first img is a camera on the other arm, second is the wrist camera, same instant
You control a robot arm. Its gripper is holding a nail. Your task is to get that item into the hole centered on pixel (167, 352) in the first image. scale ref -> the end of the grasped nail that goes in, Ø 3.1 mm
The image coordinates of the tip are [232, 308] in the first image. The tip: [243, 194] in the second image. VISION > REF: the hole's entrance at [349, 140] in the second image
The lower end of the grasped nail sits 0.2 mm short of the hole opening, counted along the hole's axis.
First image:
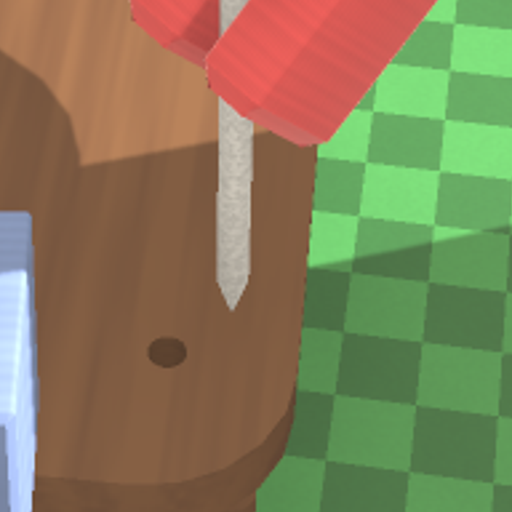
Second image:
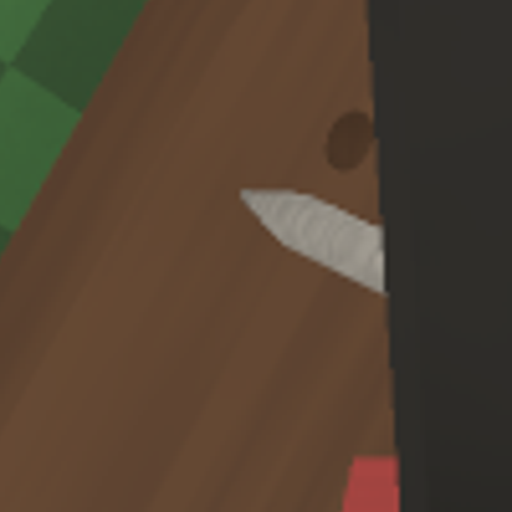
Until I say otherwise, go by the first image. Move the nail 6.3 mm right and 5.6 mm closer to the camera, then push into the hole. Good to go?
No. That move goes the wrong way. Move the nail 6.3 mm left and 5.6 mm closer to the camera. Then guide it straight in.
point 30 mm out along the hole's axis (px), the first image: [167, 139]
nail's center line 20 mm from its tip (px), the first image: [234, 169]
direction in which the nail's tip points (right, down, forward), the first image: [0.01, 0.72, 0.70]
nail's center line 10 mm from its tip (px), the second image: [360, 250]
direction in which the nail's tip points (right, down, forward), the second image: [-0.76, -0.30, 0.58]
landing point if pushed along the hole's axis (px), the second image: [241, 193]
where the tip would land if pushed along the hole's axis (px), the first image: [232, 309]
